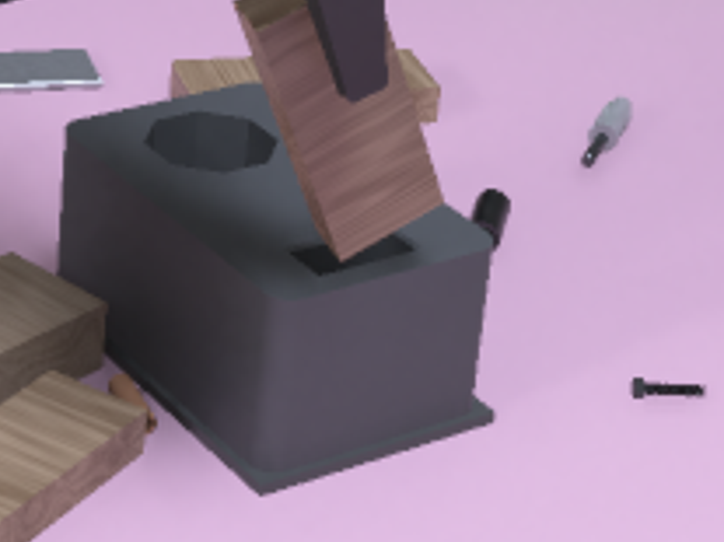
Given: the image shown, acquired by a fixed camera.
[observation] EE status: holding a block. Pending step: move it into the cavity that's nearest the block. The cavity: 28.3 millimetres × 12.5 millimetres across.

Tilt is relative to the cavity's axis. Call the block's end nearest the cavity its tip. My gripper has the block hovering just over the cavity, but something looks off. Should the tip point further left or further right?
Further left.
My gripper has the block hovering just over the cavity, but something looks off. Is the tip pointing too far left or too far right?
Too far right.
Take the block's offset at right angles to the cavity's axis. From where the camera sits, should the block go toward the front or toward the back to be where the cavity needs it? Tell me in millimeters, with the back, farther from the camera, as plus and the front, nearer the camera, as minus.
+9 mm
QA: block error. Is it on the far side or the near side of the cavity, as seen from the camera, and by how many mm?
Near side, 9 mm
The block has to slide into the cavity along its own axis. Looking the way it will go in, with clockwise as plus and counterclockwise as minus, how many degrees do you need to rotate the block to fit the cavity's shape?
-9°
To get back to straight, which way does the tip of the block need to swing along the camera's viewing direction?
Toward the camera
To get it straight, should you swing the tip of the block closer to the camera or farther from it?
closer
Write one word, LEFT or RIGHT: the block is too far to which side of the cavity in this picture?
RIGHT
